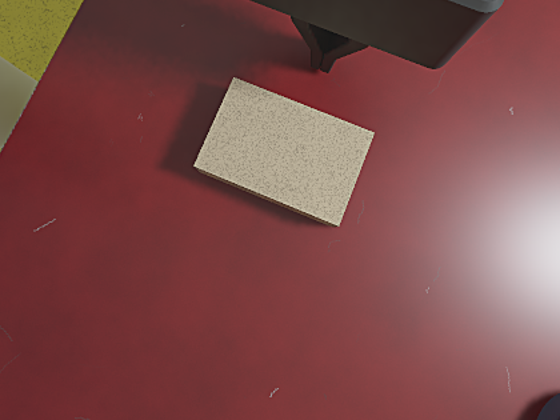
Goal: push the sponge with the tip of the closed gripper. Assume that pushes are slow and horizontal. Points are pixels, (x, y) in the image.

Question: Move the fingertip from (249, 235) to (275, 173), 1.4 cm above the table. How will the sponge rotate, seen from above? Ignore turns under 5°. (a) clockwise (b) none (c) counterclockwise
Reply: b
